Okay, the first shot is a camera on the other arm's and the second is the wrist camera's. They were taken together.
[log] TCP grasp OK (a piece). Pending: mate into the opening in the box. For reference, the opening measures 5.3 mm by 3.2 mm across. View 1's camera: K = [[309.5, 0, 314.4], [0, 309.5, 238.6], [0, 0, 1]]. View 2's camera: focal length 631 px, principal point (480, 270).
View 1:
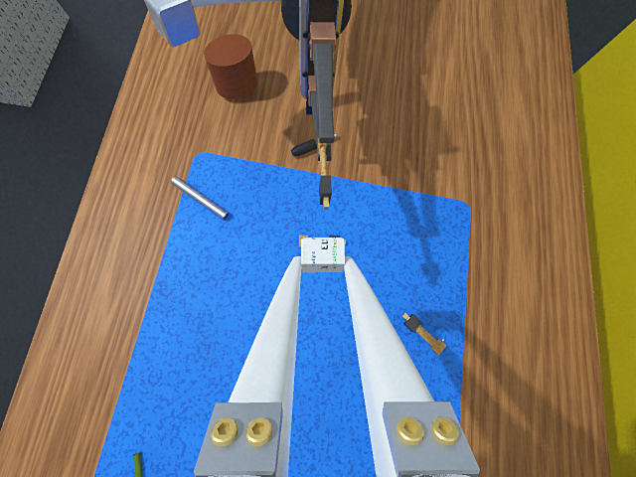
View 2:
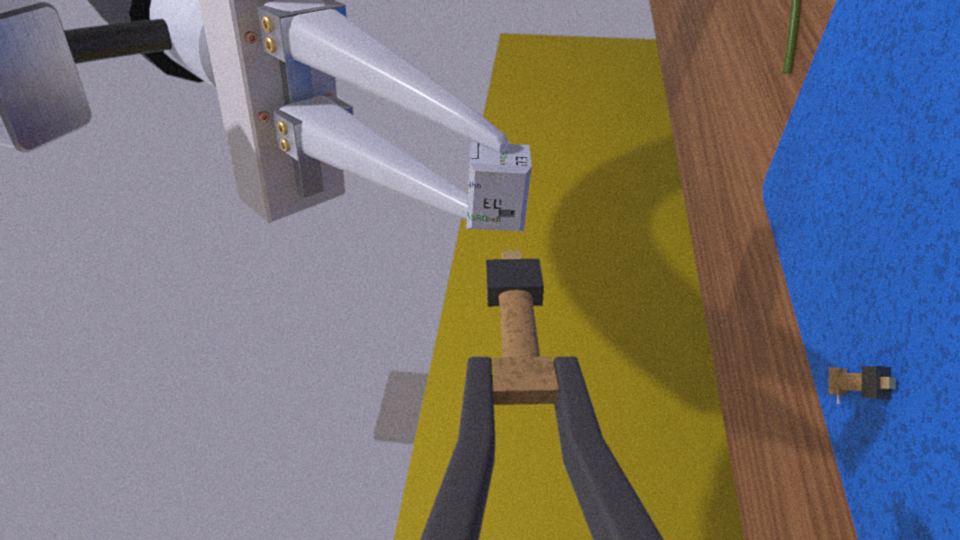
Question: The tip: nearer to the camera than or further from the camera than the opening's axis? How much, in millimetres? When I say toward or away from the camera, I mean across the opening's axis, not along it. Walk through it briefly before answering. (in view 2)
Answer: View 2: tip at (511, 254), opening at (506, 213)
View 1: tip at (326, 208), opening at (329, 243)
Let g be the gap along the axis, d the offset away from view 2's camera, and s the offset to the right in view 2
s ≈ 0.7 mm
In view 2 it looks 11.7 mm out along the axis: 0.54 g + 0.84 d = 11.7
In view 1 it looks 22.5 mm out along the axis: 0.94 g - 0.06 d - 0.33 s = 22.5
Solving: g = 24.1 mm, d = -1.6 mm
Answer: Nearer, 1.6 mm
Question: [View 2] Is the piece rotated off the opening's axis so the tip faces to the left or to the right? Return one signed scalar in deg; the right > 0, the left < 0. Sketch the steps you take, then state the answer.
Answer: Tip at (511, 254)
50 mm back along its center line: (524, 381)
If it were straight, that would be at (518, 386)
The difference has a component of 6.0 px to the right
At about 4.49 px/mm, that's 6.0 / 4.49 = 1.3 mm
Its rear end leans asin(1.3 / 50) = 1° that way, so its tip points to the left
Answer: -1
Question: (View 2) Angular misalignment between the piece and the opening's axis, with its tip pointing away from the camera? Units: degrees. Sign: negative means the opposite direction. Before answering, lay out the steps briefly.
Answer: If it were straight, the piece would be seen about 36° from end-on
It's seen about 34° from end-on
Its rear end leans 36 - 34 = 2° nearer to the camera, so its tip points further from the camera
Answer: 2
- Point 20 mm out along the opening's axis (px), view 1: (328, 213)
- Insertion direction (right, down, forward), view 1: [0.00, 0.94, -0.35]
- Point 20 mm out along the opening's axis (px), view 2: (508, 250)
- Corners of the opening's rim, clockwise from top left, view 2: (498, 209), (515, 210), (514, 218), (498, 217)
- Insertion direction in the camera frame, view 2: [0.01, -0.61, 0.79]
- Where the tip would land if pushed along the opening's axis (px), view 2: (508, 209)
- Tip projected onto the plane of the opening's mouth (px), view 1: (326, 244)
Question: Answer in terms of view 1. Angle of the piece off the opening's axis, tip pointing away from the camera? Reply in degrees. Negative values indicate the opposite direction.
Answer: -1
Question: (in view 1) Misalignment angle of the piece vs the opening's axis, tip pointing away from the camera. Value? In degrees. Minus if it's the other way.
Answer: -1
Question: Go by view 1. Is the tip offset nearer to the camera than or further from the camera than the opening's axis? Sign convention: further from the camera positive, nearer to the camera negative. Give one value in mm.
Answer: 0.5
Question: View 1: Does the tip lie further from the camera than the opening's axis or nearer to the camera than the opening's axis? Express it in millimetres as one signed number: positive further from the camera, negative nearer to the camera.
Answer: 0.5
